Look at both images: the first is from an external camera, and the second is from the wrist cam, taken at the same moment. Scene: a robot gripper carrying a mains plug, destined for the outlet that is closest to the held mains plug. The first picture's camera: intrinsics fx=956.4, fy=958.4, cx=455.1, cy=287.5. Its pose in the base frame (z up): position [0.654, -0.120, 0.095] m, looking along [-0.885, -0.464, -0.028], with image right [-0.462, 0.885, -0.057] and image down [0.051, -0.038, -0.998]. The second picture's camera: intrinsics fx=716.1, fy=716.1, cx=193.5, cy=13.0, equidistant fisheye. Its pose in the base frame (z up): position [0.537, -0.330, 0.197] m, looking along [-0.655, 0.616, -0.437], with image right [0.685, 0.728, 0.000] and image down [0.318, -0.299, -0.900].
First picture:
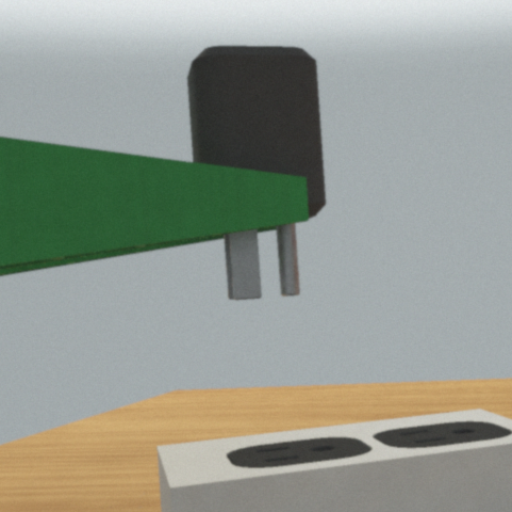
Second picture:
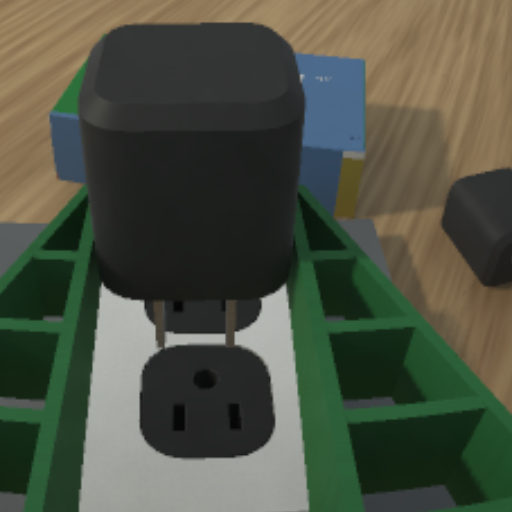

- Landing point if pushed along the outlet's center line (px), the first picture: [275, 452]
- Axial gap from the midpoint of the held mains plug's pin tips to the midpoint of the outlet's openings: 37 mm
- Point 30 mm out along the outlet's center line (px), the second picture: [208, 319]
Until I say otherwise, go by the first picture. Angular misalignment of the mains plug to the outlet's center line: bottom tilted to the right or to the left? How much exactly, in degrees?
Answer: 0°
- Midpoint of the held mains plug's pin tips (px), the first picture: [266, 297]
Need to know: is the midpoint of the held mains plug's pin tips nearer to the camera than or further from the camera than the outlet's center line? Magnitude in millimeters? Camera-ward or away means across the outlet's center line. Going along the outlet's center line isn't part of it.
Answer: 2 mm further
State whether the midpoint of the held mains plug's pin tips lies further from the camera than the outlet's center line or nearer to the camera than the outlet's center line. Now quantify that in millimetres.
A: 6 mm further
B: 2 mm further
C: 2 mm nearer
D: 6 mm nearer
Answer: B
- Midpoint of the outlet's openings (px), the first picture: [298, 451]
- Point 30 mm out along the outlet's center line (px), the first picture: [291, 327]
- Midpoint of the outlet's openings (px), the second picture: [206, 398]
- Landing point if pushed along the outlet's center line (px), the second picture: [195, 416]
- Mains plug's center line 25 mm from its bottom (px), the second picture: [193, 222]
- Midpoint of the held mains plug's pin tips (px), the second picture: [195, 315]
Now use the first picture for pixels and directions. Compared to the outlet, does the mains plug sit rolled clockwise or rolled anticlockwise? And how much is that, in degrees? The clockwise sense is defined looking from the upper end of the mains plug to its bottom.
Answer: 1° clockwise
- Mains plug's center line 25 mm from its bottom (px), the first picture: [259, 193]
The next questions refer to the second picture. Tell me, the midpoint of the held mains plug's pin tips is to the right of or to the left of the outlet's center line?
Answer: Left
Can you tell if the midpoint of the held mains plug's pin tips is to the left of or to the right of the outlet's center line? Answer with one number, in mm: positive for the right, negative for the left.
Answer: -3
